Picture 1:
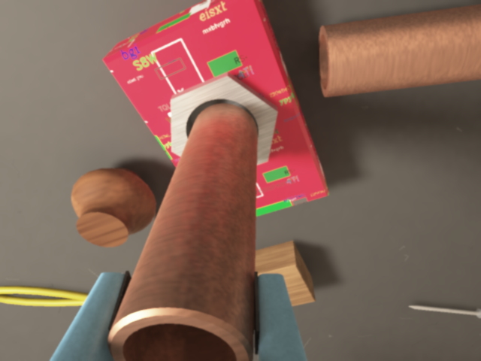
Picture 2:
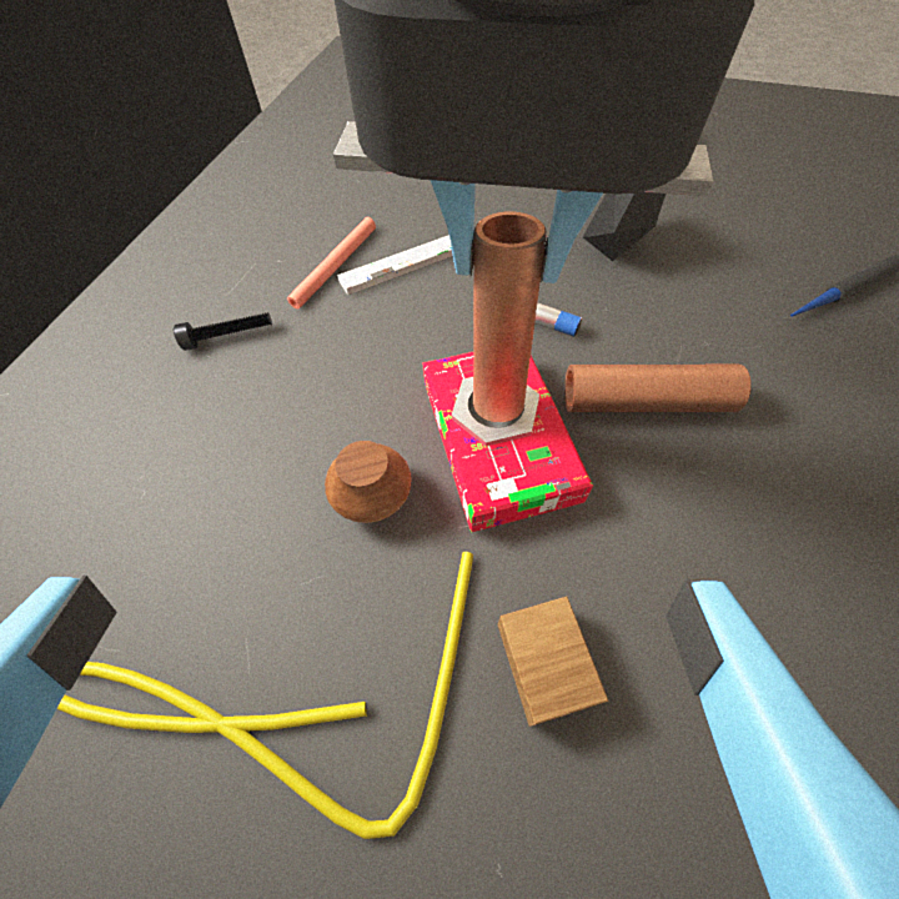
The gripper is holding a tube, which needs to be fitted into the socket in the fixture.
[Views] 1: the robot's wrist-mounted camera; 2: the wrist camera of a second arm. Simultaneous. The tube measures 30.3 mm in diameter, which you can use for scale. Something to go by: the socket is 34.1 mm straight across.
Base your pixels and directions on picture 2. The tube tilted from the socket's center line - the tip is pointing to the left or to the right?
right
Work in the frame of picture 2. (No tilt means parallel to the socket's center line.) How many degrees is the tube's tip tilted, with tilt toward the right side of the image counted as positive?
2°
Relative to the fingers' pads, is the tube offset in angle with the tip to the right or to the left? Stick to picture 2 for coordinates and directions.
right
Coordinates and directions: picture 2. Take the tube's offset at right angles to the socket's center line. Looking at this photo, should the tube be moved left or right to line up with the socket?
It should be moved left.
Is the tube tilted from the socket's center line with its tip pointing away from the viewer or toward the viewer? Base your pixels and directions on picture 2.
toward
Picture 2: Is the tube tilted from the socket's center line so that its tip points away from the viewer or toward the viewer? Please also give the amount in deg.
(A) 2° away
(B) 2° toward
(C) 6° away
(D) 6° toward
D
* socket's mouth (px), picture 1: (222, 132)
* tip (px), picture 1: (225, 134)
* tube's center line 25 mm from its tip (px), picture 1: (219, 161)
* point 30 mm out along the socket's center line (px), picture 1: (217, 171)
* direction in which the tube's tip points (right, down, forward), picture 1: [0.05, -0.54, 0.84]
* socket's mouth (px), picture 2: (496, 404)
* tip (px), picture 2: (498, 402)
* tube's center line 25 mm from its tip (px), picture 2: (500, 372)
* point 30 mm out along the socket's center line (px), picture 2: (499, 371)
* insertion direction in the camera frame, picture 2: [0.02, 0.51, 0.86]
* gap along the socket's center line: 2 mm
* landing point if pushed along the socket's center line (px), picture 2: (498, 404)
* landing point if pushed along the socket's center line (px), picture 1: (225, 132)
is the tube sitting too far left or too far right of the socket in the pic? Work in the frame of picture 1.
too far right
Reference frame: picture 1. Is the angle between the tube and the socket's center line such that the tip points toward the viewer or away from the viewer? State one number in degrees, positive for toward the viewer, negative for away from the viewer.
-6
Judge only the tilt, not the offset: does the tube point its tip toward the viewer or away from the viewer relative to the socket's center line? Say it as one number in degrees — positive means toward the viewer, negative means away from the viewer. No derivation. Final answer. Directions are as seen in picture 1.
-6
